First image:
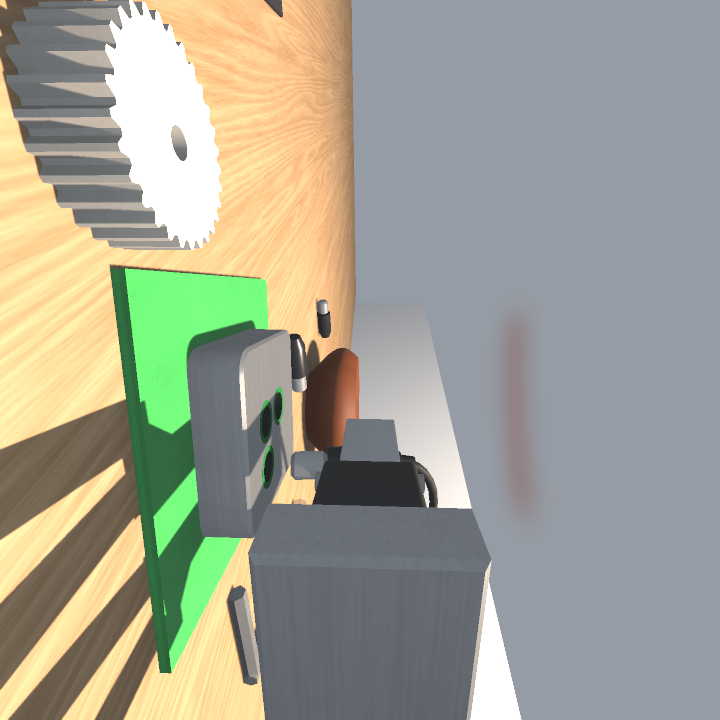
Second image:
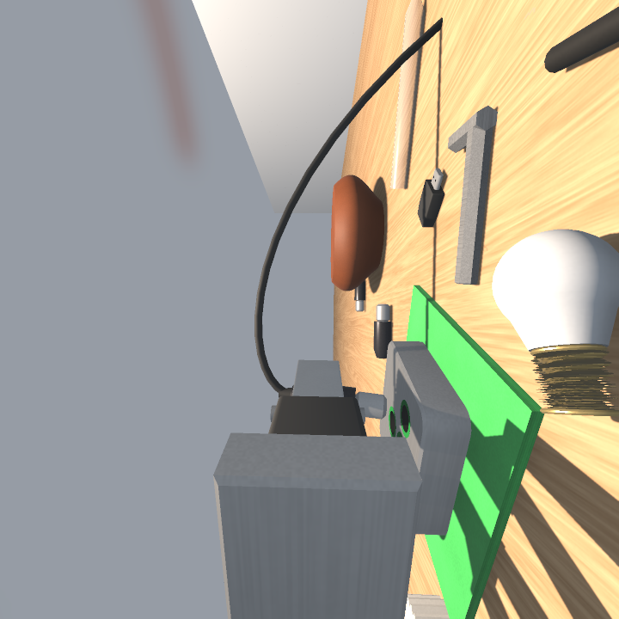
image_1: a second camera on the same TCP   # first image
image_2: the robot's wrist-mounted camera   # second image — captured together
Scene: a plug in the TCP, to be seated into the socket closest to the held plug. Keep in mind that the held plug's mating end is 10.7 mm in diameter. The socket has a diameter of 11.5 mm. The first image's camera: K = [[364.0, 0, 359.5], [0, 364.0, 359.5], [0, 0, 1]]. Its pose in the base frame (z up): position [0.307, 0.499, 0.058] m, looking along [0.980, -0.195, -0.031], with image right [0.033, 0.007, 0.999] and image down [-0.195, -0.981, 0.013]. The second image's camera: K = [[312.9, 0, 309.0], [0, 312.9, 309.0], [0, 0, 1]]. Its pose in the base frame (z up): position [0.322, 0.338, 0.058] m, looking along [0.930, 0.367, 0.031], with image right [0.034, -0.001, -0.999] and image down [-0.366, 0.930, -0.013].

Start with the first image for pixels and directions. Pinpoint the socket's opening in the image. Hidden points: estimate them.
(268, 466)

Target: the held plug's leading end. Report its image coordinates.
(291, 465)

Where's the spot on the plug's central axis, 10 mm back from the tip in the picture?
(317, 464)

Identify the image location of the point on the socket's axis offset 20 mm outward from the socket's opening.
(321, 467)

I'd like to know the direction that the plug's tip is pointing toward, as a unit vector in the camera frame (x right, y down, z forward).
[-0.99, -0.01, -0.12]

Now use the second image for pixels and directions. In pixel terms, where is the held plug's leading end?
(386, 407)

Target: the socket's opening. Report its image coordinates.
(405, 418)

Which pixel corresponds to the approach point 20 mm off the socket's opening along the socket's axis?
(358, 417)

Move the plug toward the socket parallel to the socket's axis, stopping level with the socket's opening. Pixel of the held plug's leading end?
(402, 407)

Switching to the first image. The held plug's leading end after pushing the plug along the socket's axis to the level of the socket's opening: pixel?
(272, 465)

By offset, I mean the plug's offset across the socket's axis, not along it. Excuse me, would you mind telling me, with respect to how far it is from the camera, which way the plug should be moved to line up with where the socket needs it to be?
Nearer the camera

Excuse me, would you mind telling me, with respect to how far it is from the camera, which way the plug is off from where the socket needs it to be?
Too far from the camera

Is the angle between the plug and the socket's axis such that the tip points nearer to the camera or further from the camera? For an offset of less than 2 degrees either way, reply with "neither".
Nearer

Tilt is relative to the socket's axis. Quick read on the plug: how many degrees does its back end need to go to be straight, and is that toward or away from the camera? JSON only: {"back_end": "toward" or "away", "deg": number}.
{"back_end": "toward", "deg": 8}

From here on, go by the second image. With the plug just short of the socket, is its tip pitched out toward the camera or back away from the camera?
Out toward the camera

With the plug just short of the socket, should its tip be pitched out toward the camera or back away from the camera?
Back away from the camera
